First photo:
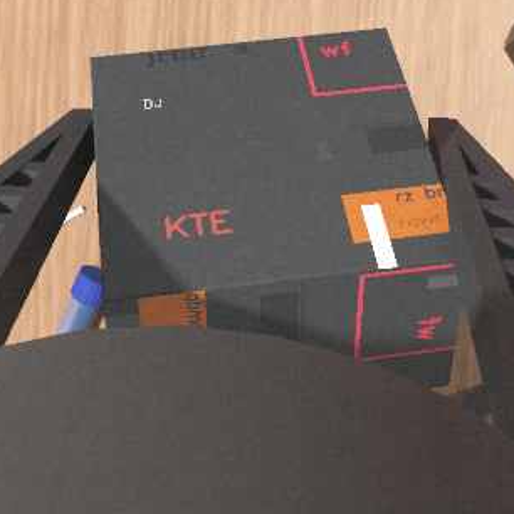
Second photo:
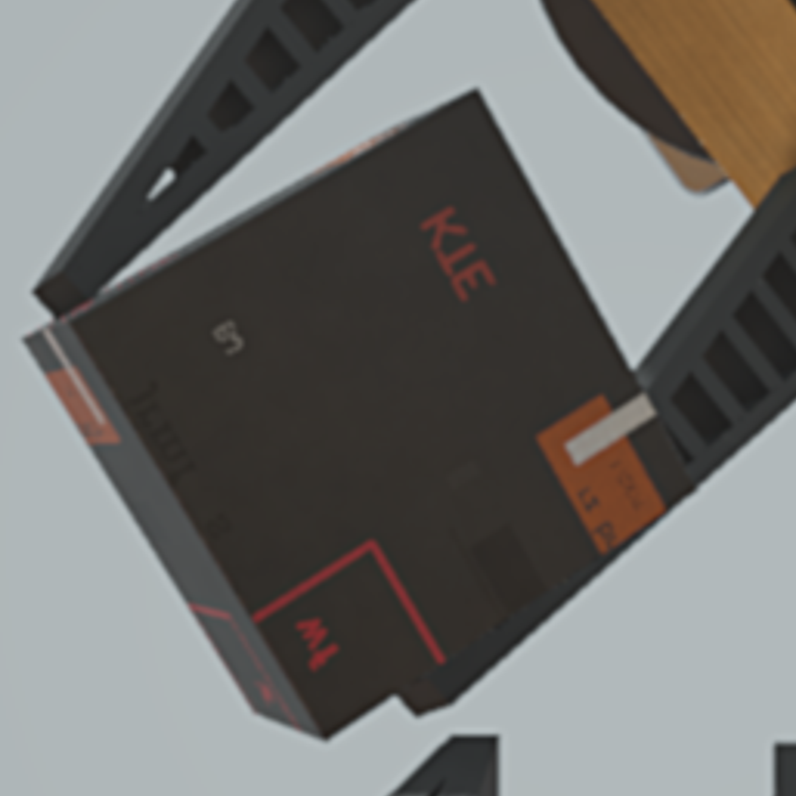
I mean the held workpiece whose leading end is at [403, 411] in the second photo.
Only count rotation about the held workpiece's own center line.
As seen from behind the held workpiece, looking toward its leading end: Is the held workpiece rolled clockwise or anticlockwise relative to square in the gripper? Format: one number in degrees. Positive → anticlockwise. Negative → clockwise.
10.9
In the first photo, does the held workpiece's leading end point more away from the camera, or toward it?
away
